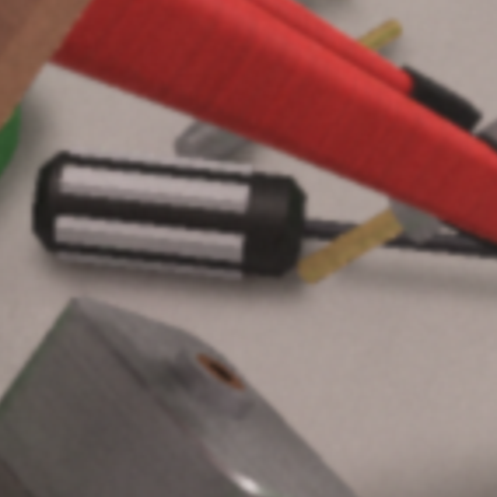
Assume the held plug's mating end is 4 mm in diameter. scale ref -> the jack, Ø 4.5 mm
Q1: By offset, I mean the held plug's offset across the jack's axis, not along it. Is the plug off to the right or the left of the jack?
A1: It's off to the right.
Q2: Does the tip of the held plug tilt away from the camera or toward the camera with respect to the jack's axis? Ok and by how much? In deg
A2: Hard to tell from this view: probably between 7 degrees toward and 22 degrees away. I'd look again from closer, or from another side.
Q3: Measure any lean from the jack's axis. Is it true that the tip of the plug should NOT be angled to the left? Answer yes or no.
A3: yes
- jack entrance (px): (220, 372)
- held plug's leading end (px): (303, 274)
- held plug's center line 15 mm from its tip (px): (387, 224)
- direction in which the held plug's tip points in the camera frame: [-0.81, 0.53, 0.23]
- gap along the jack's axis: 19.0 mm
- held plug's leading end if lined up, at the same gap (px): (295, 266)
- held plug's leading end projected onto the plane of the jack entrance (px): (229, 380)
